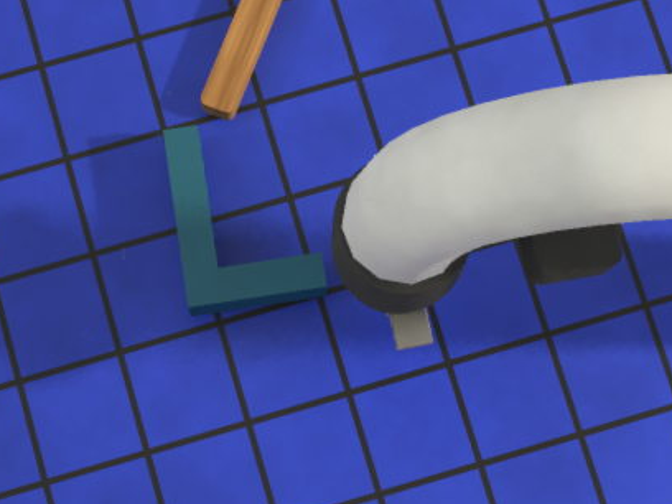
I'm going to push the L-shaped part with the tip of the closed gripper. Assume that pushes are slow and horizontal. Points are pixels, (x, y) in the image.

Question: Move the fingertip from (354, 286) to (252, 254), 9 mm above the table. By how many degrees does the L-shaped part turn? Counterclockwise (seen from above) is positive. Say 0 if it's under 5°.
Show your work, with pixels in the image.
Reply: In the image, it goes mostly left.
The center of mass is at (222, 242).
The push's line passes through the center of mass.
Pushing left, through the center of mass, slides it with almost no turn.
Answer: 0
